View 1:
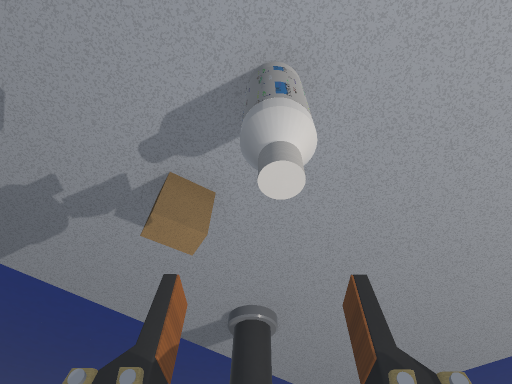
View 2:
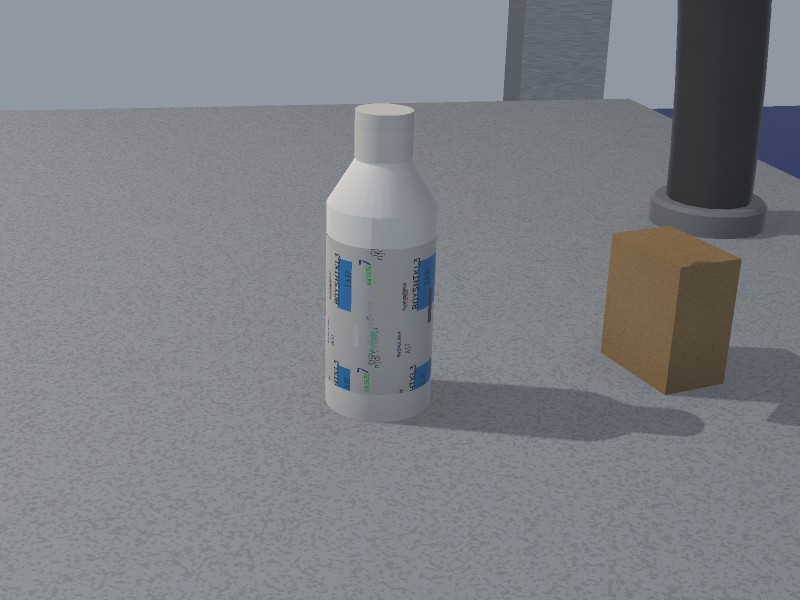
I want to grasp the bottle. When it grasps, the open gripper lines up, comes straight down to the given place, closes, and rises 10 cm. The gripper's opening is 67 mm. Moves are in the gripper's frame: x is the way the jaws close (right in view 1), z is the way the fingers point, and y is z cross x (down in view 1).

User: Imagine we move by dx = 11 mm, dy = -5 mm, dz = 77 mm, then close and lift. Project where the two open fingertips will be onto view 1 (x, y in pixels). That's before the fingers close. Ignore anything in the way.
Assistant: (226, 174) and (337, 173)

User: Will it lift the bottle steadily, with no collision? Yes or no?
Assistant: Yes

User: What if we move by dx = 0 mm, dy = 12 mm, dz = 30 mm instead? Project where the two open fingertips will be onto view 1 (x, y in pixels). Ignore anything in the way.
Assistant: (199, 254) and (329, 254)

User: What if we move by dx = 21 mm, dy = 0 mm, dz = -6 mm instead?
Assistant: (233, 303) and (404, 304)
